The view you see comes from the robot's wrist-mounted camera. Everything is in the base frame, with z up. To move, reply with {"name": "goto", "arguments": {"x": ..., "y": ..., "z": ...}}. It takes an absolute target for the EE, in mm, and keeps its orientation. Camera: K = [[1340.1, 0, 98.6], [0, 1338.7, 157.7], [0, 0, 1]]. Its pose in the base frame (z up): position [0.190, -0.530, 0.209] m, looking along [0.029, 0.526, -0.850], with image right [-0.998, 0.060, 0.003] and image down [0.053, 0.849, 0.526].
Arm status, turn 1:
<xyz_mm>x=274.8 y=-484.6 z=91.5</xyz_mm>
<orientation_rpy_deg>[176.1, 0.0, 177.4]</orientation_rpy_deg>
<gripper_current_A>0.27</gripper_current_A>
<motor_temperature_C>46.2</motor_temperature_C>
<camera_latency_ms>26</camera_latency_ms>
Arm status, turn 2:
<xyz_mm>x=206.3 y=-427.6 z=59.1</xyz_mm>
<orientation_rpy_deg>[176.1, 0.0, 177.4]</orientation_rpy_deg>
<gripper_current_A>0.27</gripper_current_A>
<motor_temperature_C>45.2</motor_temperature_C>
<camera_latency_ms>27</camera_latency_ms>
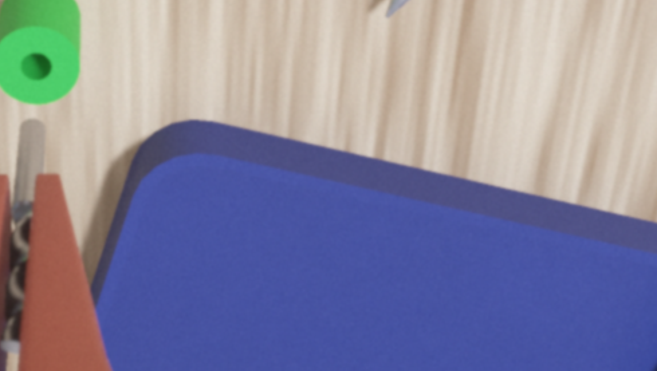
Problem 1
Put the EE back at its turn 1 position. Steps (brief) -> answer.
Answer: Now at x=206.3 y=-427.6 z=59.1
Move by x=68.5 y=-57.0 z=32.4
x: 206.3 + 68.5 = 274.8
y: -427.6 - 57.0 = -484.6
z: 59.1 + 32.4 = 91.5
Answer: {"name": "goto", "arguments": {"x": 274.8, "y": -484.6, "z": 91.5}}
